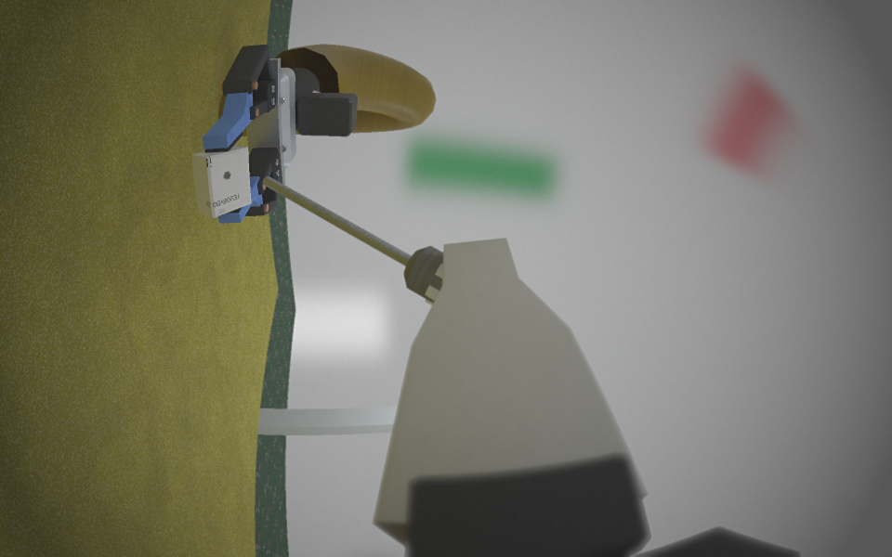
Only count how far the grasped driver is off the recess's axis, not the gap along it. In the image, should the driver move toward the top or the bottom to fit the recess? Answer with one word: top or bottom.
bottom
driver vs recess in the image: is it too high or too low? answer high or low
high
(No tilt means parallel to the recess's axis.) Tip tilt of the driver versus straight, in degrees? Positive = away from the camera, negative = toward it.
-8°
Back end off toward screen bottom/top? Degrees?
Toward screen bottom, 11°
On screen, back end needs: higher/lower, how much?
Higher, 11°
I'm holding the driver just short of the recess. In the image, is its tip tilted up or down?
Up
